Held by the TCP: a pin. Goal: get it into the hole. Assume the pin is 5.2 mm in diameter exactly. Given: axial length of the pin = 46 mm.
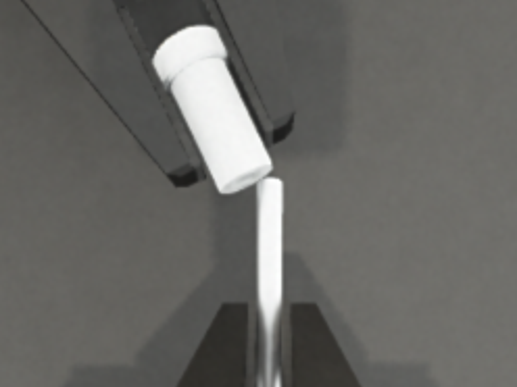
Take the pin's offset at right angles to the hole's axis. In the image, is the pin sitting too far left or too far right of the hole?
Right
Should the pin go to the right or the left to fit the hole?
It should go to the left.
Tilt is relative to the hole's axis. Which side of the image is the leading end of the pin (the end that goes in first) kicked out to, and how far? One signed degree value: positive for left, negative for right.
-25.7°
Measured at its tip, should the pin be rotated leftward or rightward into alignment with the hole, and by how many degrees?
Leftward, 25.7°
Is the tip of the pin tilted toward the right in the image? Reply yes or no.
yes
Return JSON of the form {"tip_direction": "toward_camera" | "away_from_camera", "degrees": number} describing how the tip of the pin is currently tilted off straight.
{"tip_direction": "away_from_camera", "degrees": 3.9}
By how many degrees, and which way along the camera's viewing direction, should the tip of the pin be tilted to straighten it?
3.9° toward the camera
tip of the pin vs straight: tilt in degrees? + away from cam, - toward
+3.9°
